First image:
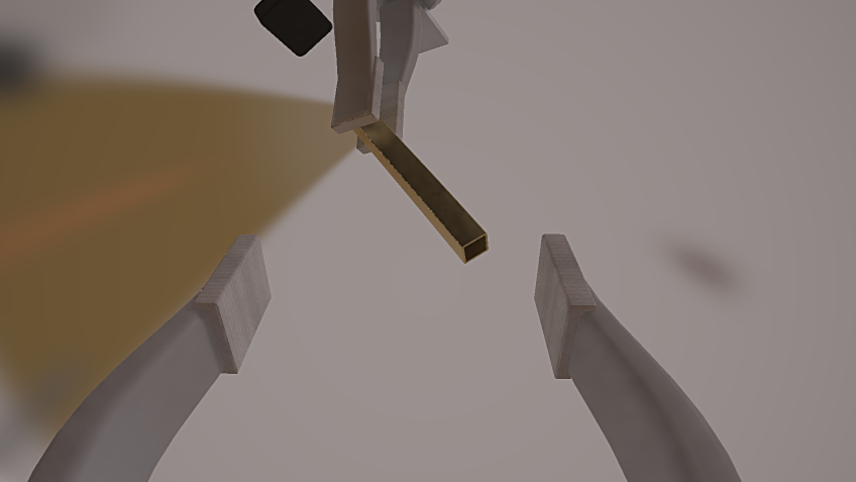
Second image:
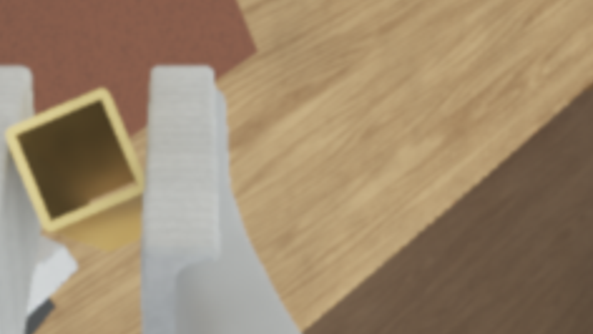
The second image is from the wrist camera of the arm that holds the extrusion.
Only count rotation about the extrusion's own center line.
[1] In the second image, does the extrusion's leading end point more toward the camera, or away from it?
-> away
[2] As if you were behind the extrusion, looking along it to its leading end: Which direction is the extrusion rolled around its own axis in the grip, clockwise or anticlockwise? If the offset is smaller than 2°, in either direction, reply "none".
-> anticlockwise
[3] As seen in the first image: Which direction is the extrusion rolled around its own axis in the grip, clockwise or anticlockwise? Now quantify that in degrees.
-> 23° clockwise
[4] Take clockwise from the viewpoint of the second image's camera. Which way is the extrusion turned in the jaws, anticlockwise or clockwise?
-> anticlockwise
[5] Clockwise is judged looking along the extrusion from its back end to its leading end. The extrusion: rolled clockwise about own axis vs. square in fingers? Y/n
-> no
